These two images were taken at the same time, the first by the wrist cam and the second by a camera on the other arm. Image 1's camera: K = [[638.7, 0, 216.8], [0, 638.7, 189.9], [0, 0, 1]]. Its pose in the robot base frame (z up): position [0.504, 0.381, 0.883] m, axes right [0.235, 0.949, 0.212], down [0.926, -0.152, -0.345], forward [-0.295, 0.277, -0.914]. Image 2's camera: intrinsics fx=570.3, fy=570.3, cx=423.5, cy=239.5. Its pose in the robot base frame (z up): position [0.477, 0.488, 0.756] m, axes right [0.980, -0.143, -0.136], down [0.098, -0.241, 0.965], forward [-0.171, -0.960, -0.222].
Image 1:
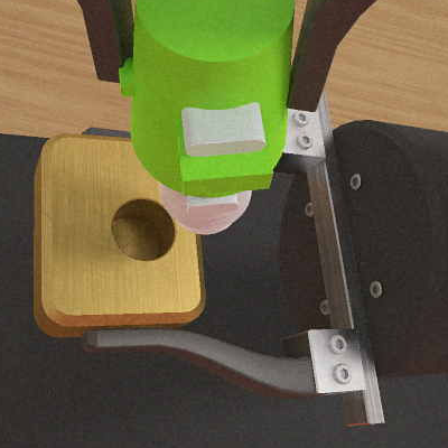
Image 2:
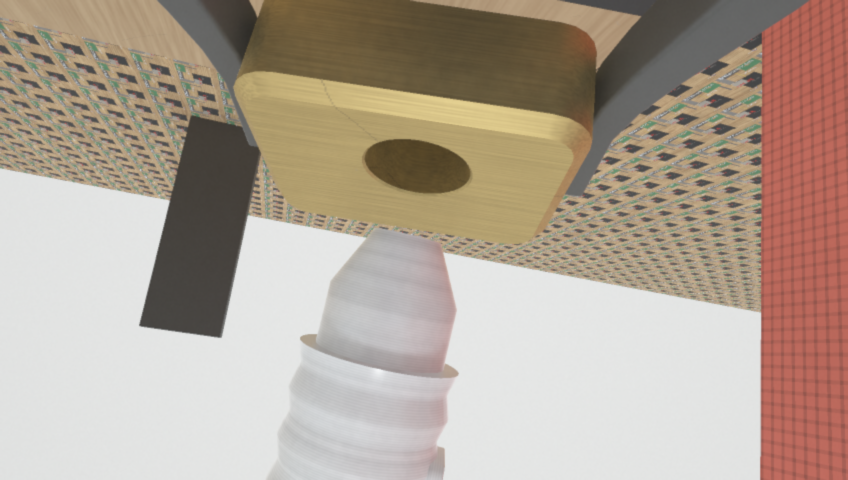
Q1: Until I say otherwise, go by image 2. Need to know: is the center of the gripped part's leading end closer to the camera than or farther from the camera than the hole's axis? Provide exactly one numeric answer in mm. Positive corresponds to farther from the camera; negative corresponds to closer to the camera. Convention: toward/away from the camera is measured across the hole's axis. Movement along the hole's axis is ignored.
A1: -10.5
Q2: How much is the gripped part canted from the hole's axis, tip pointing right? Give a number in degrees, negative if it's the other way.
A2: +2.8
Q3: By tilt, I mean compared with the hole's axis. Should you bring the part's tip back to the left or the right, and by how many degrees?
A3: The left, 2.8°
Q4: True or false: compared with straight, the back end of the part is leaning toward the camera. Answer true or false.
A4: false
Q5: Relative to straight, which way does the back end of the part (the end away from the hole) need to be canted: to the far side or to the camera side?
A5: Camera side
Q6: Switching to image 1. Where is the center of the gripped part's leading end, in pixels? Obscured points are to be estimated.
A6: [204, 214]
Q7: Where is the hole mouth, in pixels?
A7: [144, 228]
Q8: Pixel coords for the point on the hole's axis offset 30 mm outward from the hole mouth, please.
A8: [182, 184]
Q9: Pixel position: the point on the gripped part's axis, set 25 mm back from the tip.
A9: [206, 166]
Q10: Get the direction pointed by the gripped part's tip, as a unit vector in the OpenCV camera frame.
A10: [-0.04, 0.43, 0.90]
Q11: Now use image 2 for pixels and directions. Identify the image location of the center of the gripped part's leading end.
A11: [408, 236]
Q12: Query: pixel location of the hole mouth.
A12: [416, 170]
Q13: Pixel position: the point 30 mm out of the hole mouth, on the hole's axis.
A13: [380, 365]
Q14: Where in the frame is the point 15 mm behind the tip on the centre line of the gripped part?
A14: [380, 353]
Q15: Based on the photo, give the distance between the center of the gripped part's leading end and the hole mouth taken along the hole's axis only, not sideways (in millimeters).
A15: 15.3
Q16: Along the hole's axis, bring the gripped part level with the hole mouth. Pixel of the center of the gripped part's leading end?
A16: [426, 133]
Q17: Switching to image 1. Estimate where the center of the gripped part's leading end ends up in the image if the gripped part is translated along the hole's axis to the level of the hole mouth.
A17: [183, 234]
